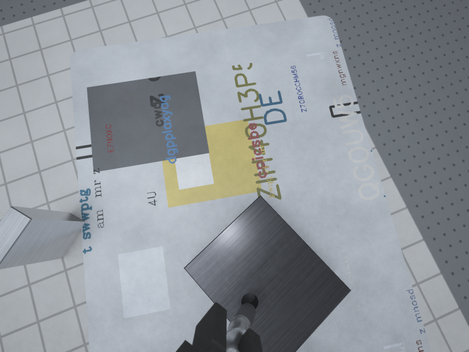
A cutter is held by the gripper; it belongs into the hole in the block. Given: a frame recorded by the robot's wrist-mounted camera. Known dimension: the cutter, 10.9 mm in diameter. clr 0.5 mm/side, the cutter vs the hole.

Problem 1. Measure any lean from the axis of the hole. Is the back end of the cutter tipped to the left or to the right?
left
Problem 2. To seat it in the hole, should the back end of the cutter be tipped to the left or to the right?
right
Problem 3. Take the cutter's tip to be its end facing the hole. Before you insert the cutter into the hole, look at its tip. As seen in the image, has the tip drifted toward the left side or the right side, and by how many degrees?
The right side, 11 degrees
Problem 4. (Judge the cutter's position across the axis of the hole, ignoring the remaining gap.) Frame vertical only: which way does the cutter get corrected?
Toward the top
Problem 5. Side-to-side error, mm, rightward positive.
-2.4 mm
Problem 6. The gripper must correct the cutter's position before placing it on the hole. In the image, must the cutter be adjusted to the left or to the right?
To the right
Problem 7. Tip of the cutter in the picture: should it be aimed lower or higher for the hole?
higher
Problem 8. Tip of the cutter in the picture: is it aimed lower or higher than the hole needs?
lower
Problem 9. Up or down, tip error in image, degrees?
Down 4°
